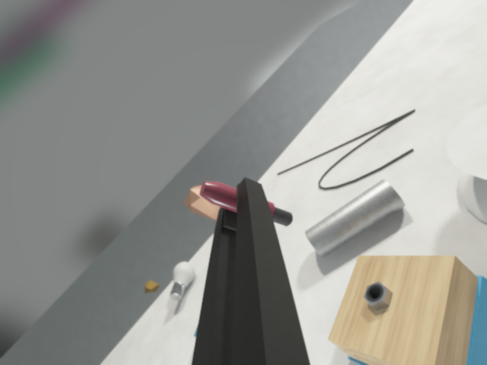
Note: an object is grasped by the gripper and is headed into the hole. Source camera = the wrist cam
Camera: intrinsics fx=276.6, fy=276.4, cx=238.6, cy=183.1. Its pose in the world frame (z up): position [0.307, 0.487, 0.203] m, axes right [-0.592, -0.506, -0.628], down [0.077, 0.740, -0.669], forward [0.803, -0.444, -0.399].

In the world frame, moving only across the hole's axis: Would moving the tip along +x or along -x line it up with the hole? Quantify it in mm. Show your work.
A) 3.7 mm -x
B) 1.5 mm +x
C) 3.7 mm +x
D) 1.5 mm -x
Move toward the bottom of the picture ≈ 0.2 mm, along [0.46, 0.88, -0.11]
Move to the far side ≈ 4.2 mm, along [0.86, -0.47, -0.20]
x: 0.2 × 0.46 + 4.2 × 0.86 = 3.7 mm
So: C
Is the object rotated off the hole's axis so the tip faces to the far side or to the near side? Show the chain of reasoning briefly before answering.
If it were straight, the object would be seen about 66° from end-on
It's seen about 57° from end-on
Its back end leans 66 - 57 = 9° to the near side, so its tip points to the far side
So: Far side
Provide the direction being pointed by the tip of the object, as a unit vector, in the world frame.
[-0.21, -0.34, -0.91]
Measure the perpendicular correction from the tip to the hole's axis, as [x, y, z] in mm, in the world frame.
[3.7, -1.8, -0.9]
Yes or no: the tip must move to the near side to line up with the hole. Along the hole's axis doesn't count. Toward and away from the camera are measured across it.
No
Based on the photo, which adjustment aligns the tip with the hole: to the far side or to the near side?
Far side
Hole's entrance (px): (374, 292)
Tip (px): (289, 220)
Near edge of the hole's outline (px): (379, 296)
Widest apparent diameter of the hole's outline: 14 px
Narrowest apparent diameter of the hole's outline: 11 px
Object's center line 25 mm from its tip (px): (251, 206)
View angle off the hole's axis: 46°
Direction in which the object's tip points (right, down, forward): [0.87, 0.34, 0.35]
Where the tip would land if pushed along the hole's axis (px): (379, 296)
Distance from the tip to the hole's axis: 4.2 mm
